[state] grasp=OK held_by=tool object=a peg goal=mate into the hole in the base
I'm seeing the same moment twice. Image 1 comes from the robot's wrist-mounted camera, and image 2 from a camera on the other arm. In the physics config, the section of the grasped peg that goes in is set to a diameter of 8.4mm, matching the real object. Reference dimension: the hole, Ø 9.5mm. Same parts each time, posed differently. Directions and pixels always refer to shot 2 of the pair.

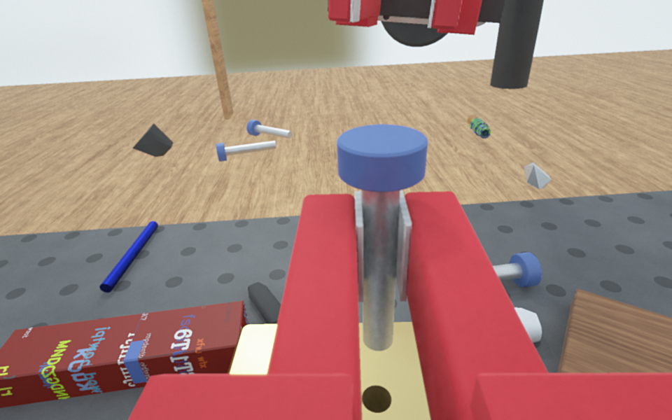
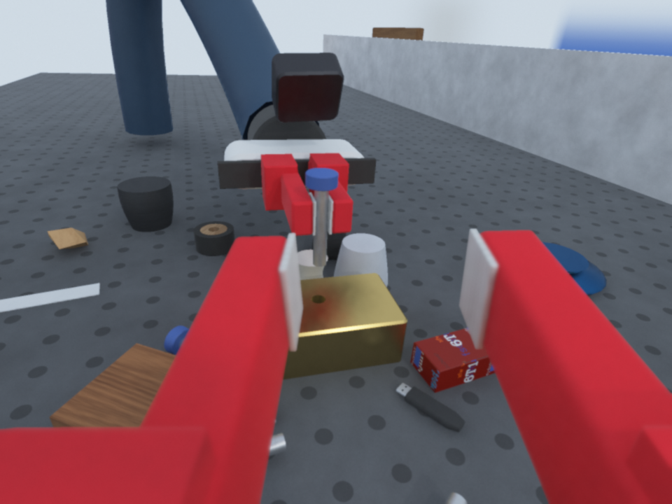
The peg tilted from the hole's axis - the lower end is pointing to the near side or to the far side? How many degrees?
0 deg

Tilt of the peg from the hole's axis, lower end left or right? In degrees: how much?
0 deg

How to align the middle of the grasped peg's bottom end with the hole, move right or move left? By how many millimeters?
0.0 mm
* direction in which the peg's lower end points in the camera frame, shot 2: [-0.04, 0.88, 0.48]

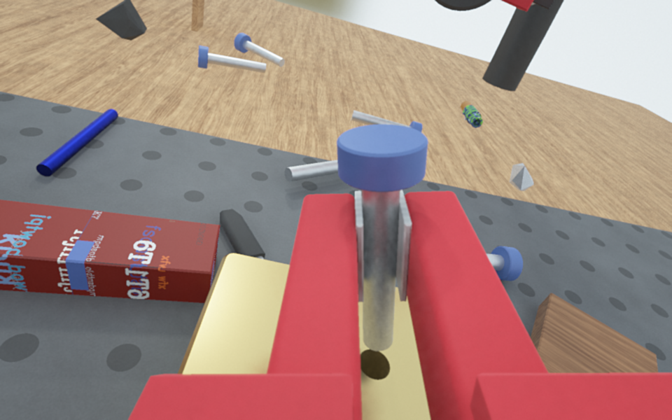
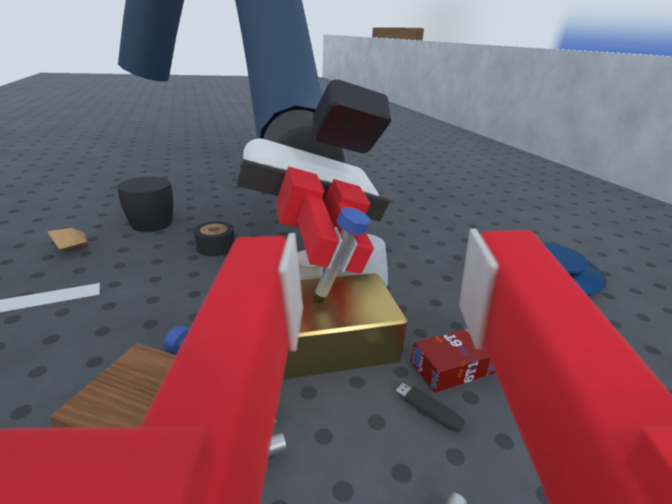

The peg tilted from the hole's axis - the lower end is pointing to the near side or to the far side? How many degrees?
2 deg to the far side

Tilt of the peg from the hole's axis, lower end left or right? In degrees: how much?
18 deg left

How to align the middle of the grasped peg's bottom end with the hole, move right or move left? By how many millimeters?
1.9 mm left
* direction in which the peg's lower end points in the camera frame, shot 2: [-0.36, 0.81, 0.47]

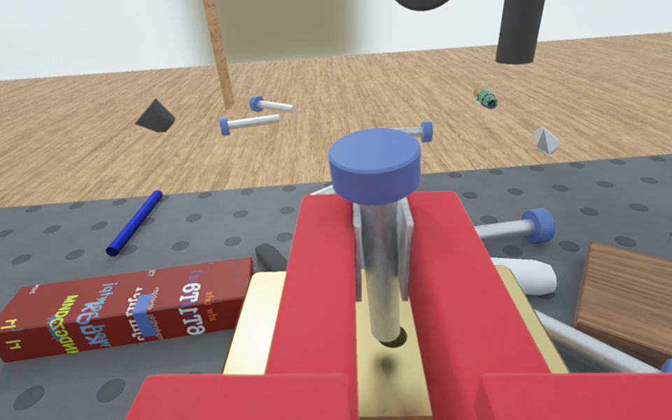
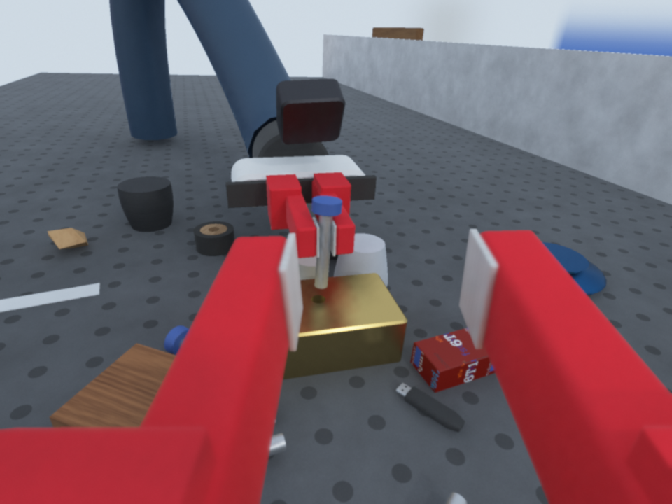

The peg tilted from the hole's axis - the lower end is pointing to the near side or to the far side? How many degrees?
6 deg to the near side

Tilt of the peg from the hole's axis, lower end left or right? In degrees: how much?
2 deg left

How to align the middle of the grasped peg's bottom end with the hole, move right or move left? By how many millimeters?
1.4 mm left
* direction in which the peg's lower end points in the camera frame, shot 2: [-0.08, 0.92, 0.38]

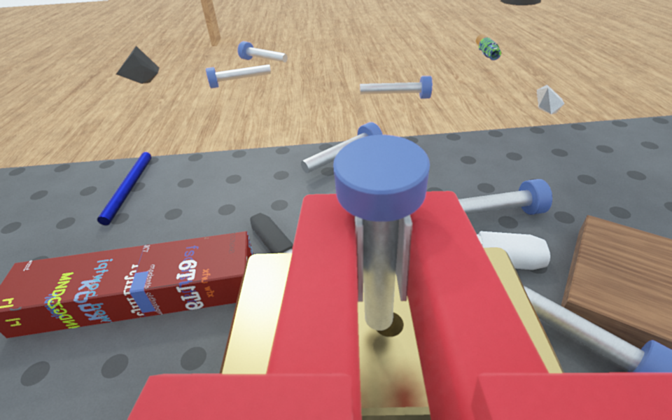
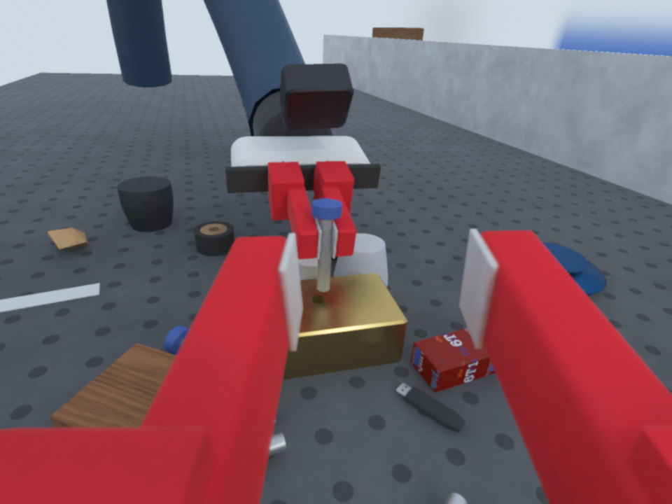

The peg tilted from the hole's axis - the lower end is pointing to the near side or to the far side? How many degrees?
5 deg to the near side

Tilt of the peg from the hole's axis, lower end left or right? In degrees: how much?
1 deg left

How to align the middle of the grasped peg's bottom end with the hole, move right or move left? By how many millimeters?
2.9 mm left
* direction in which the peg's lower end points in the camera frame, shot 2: [-0.05, 0.91, 0.40]

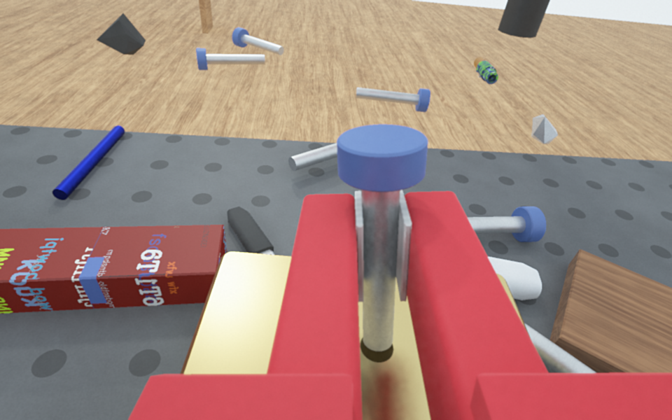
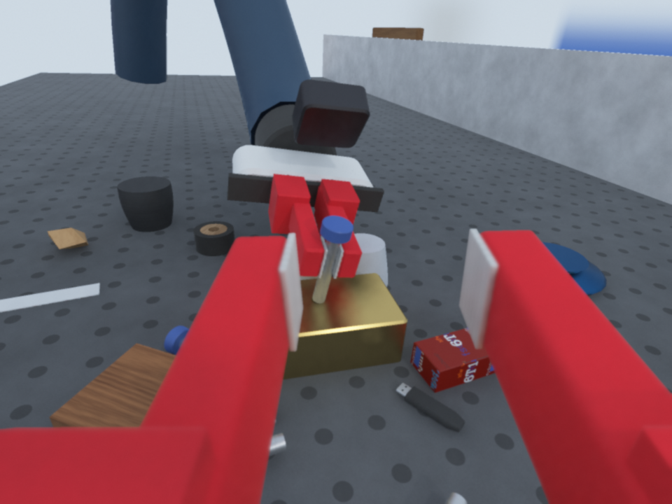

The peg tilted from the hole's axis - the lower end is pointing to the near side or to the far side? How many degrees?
7 deg to the far side

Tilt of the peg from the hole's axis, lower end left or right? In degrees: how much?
10 deg left

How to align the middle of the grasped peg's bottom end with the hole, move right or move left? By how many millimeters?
0.2 mm left
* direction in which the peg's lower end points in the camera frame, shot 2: [-0.21, 0.80, 0.56]
